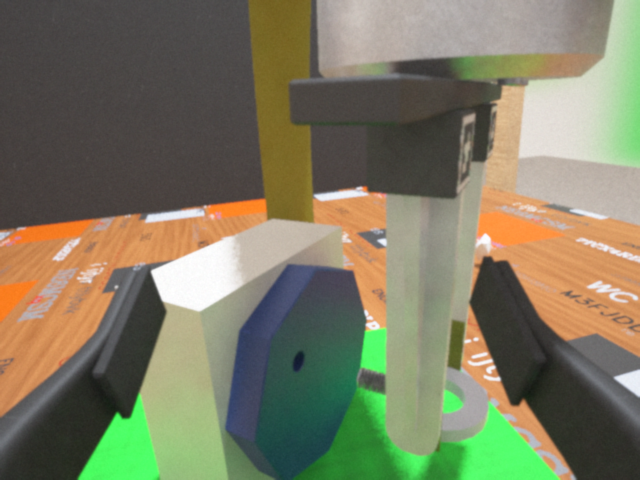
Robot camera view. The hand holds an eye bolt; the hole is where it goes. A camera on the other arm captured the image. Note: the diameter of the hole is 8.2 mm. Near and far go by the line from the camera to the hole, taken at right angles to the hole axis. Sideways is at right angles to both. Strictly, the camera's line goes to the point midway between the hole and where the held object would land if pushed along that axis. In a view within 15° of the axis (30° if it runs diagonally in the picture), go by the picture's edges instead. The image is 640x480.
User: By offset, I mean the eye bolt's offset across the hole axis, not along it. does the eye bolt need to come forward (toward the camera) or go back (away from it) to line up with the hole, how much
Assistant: forward, 2 mm

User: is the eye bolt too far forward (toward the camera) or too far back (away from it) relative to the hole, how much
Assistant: too far back, 2 mm

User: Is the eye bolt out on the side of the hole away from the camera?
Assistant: Yes

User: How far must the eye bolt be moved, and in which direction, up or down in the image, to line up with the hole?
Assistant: 1 mm down

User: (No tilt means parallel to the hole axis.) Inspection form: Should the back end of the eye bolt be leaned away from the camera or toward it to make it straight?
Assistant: The back end should be leaned 3° toward the camera.

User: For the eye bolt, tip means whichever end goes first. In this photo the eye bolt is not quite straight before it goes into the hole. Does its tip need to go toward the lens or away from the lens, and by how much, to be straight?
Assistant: Away from the lens, 3°

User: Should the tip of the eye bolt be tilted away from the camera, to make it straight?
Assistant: Yes
